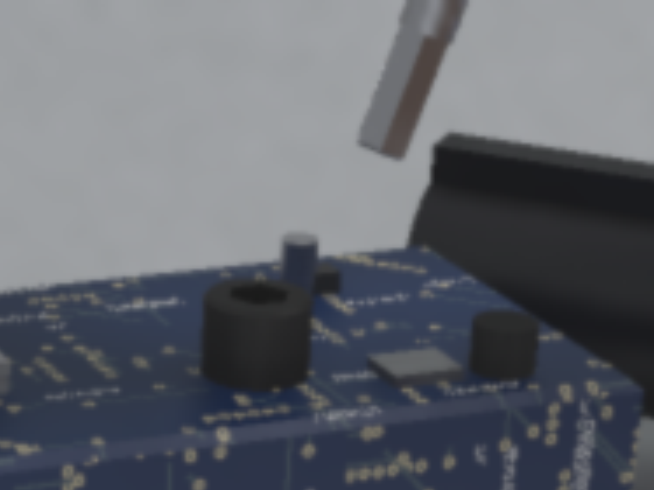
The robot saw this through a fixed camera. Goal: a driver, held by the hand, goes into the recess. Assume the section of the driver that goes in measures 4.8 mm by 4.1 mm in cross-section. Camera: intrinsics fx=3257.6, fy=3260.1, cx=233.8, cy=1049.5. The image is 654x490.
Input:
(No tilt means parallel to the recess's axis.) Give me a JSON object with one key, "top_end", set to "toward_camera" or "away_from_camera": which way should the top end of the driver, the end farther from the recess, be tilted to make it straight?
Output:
{"top_end": "toward_camera"}

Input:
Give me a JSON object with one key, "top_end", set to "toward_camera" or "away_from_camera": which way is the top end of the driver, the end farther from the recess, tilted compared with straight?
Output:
{"top_end": "away_from_camera"}

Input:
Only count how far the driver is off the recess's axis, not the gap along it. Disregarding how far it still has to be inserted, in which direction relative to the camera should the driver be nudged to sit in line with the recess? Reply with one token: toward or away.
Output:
toward

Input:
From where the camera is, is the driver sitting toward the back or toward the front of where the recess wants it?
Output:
back

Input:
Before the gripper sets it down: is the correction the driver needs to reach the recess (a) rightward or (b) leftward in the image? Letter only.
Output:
b

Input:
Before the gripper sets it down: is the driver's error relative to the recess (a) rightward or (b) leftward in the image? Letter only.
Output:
a

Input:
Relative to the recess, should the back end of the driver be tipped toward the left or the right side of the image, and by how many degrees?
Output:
Toward the left side, 17.9 degrees

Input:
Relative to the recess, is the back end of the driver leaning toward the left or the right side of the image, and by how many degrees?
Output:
Toward the right side, 17.9 degrees

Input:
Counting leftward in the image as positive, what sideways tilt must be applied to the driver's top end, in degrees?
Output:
17.9°
